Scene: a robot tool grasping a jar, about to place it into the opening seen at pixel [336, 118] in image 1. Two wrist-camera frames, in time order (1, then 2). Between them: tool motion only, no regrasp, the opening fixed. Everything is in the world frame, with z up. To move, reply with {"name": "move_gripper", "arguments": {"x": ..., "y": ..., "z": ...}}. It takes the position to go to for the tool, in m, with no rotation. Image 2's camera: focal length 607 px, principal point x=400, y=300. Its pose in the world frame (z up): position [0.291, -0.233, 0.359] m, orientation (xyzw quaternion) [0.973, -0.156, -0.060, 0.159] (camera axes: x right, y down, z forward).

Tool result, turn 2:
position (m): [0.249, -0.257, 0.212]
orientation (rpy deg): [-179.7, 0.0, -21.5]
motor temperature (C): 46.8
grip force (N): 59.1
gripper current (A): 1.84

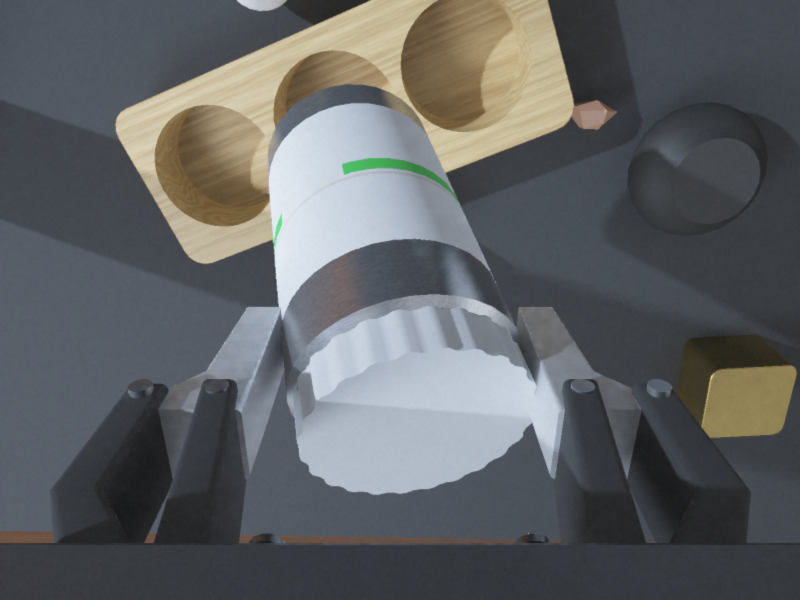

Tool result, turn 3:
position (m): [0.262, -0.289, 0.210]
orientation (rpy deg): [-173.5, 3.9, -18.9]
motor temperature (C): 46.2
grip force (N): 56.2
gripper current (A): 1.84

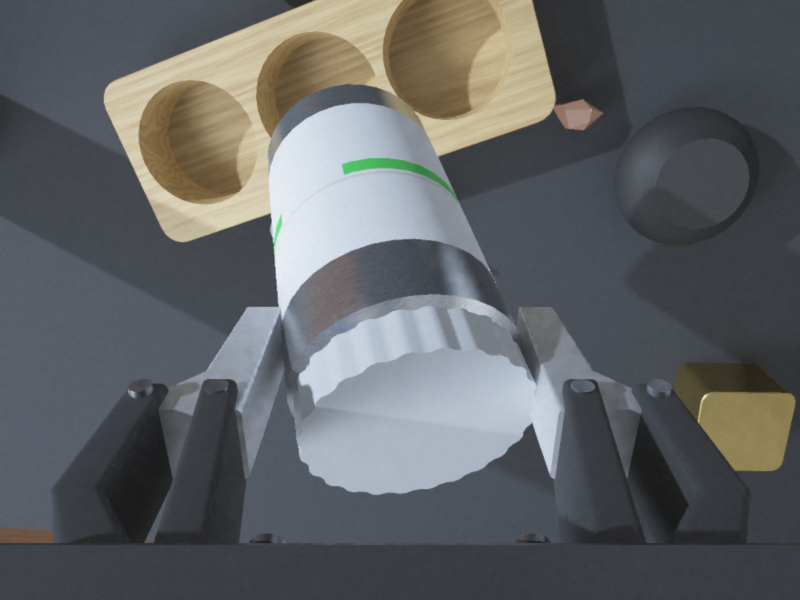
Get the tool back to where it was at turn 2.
{"name": "move_gripper", "arguments": {"x": 0.249, "y": -0.257, "z": 0.212}}
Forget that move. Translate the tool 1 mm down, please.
{"name": "move_gripper", "arguments": {"x": 0.262, "y": -0.289, "z": 0.209}}
